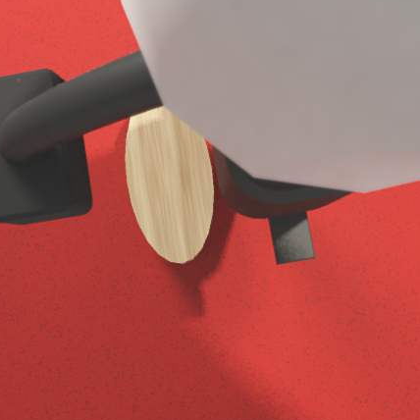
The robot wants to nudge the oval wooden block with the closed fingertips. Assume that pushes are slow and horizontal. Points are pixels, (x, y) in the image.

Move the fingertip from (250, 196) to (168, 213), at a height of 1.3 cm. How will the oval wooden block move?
It slides, and turns clockwise by about 35° (seen from above).
